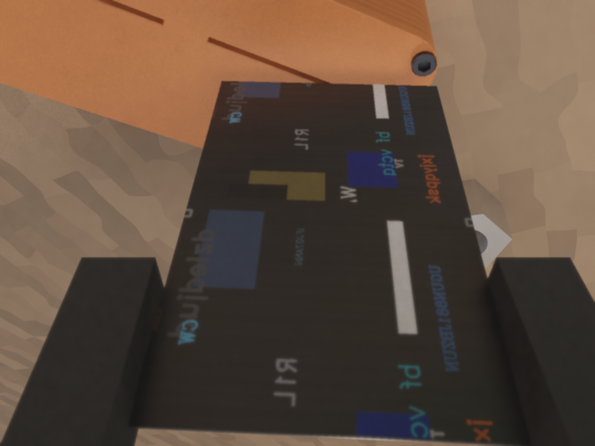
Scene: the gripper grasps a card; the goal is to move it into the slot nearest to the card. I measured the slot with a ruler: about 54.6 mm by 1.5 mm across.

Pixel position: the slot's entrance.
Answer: [304, 76]
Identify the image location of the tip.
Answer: [328, 84]
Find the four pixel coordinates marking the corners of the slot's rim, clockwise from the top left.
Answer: [211, 38], [390, 106], [388, 110], [210, 43]
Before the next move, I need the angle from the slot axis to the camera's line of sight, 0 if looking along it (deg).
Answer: 33 degrees
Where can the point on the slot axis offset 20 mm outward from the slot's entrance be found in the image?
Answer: [299, 121]
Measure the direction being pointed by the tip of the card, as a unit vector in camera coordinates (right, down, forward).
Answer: [0.05, -0.74, 0.67]
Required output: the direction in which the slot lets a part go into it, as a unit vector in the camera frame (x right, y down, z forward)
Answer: [0.07, -0.76, 0.65]
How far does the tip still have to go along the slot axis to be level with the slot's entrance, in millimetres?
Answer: 11.5 mm
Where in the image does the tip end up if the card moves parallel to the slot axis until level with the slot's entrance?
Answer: [329, 59]
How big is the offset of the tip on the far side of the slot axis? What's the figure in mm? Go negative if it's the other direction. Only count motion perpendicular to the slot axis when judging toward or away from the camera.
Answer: -5.7
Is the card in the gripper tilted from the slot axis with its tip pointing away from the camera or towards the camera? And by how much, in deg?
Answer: Away, 2 degrees
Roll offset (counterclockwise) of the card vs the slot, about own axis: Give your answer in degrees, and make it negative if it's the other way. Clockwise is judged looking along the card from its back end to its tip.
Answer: 21
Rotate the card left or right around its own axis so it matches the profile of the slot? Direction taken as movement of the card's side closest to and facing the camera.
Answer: Right
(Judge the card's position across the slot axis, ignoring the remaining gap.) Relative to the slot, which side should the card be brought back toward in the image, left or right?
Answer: Left
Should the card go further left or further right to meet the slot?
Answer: left
